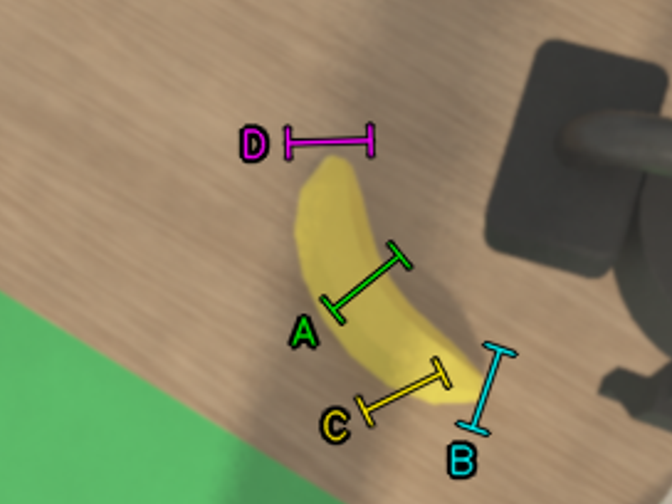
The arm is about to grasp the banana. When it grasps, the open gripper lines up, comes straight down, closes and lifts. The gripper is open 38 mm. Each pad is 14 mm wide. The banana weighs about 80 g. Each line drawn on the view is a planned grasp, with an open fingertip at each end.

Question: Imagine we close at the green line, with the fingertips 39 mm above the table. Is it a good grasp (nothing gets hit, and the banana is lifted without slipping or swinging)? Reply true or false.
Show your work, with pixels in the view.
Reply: Open fingertips: (332, 309) and (399, 255)
Way in: clear.
Between the pads: nothing. They close 9 mm short of it.
Answer: false
